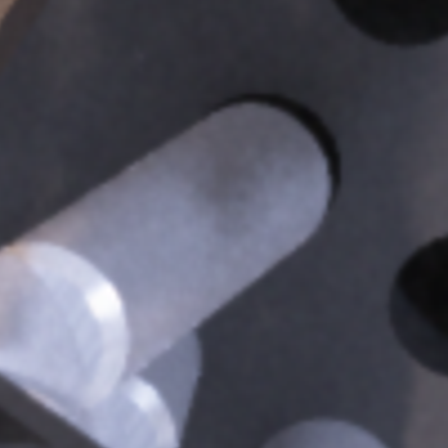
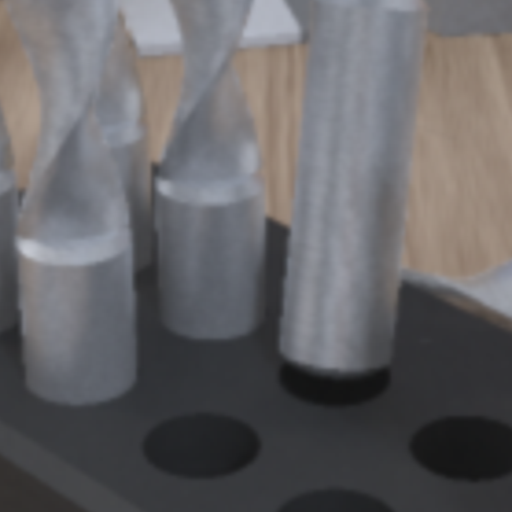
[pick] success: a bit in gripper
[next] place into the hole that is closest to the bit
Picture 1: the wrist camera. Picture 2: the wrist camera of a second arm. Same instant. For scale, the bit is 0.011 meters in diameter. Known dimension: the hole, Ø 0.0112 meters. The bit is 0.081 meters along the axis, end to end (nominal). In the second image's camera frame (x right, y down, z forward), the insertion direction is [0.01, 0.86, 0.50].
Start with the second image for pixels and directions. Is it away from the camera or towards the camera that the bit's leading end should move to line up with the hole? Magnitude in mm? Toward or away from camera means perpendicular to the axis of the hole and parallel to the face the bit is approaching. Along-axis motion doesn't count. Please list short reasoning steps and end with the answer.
The second image: leading end at (334, 364), hole at (334, 376)
The first image: leading end at (260, 175), hole at (261, 169)
Let g be the gap along the axis, d the offset away from the second image's camera, and s the offset to the right in the second image
s ≈ 0.0 mm
In the second image it looks 1.2 mm out along the axis: 0.85 g + 0.52 d = 1.2
In the first image it looks 0.1 mm across the axis (right is positive): -0.91 d - 0.42 s = 0.1
Solving: g = 1.5 mm, d = -0.1 mm
=> away, 0.1 mm
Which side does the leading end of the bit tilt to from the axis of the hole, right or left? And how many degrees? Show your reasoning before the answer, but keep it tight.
Leading end at (334, 364)
30 mm back along its center line: (364, 61)
If it were straight, that would be at (338, 83)
The difference has a component of 26.4 px right
At about 10.76 px/mm, that's 26.4 / 10.76 = 2.5 mm
Its back end leans asin(2.5 / 30) = 5° that way, so its leading end points left
=> left, 5°
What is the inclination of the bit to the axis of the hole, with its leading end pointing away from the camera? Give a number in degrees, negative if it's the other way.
-16
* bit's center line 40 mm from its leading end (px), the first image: (12, 352)
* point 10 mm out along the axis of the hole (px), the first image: (248, 215)
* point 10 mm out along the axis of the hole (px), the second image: (335, 287)
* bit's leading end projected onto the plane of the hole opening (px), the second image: (334, 376)
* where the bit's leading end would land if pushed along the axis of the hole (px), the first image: (262, 169)
